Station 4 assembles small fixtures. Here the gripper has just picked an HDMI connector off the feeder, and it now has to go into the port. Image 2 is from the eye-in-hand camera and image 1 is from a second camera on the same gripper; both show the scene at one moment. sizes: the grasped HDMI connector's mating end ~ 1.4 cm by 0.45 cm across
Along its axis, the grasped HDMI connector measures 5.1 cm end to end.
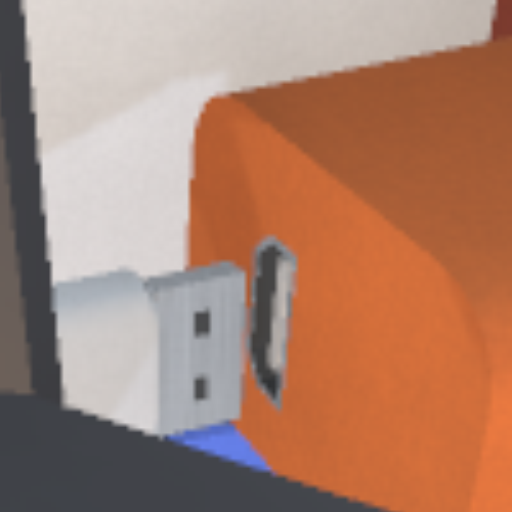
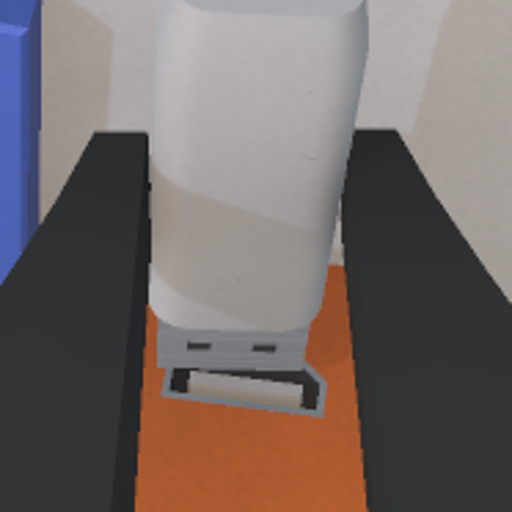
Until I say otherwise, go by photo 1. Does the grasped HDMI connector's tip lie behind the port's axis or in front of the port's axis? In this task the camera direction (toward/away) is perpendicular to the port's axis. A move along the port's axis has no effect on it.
Behind

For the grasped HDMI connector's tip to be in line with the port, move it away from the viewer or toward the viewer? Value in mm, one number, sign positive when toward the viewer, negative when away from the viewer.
2.1
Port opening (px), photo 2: [246, 379]
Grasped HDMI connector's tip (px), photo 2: [229, 350]
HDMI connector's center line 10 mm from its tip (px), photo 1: [129, 359]
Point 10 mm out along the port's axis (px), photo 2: [249, 321]

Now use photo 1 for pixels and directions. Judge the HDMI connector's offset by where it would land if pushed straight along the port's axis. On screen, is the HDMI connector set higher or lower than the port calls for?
lower

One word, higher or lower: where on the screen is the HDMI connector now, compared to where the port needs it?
lower
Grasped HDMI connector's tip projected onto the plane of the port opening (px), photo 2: [228, 366]
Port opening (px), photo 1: [269, 317]
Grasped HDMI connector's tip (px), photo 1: [231, 335]

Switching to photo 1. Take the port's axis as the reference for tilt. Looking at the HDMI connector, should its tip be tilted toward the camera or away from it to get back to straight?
toward

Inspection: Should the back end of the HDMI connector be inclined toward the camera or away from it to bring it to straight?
The back end should be inclined 2.4° away from the camera.

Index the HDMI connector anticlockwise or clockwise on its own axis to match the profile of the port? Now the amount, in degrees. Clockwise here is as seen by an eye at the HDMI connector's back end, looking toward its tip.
Clockwise, 8.5°
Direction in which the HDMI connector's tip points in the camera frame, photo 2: [-0.09, 0.57, 0.82]
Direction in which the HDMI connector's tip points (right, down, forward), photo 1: [0.93, -0.19, 0.30]
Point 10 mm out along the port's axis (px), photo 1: [164, 343]
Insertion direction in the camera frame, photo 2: [-0.05, 0.59, 0.80]
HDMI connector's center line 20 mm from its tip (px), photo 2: [242, 229]
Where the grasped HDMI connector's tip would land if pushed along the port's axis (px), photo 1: [260, 328]
